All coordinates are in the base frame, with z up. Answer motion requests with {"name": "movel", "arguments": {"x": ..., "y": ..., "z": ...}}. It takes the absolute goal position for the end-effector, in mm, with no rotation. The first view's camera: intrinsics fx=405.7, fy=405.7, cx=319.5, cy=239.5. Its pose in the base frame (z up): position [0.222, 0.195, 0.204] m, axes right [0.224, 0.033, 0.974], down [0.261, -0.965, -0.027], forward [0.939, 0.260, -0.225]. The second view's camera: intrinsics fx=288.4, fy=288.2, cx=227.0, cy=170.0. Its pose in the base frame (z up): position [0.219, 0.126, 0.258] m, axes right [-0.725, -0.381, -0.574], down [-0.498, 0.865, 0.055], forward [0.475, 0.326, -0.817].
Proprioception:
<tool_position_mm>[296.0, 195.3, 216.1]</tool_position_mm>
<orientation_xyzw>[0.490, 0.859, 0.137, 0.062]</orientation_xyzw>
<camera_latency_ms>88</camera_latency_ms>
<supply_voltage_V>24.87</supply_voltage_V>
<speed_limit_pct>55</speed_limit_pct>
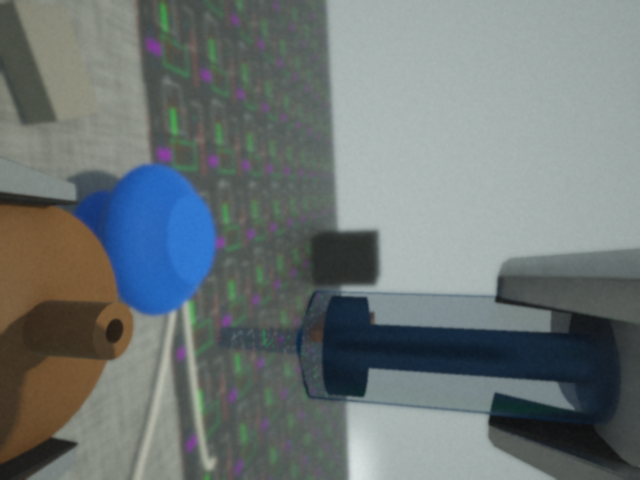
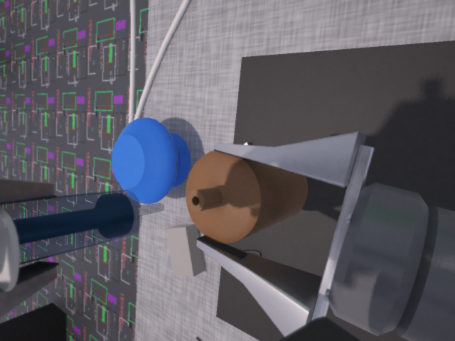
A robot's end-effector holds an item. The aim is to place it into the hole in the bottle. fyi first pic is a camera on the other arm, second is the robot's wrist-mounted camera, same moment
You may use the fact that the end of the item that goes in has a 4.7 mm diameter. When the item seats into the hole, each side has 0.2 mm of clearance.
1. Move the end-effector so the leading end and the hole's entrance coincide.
{"name": "movel", "arguments": {"x": 295.9, "y": 195.9, "z": 192.0}}
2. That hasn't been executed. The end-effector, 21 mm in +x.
{"name": "movel", "arguments": {"x": 317.0, "y": 195.3, "z": 216.1}}
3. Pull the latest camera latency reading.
88 ms
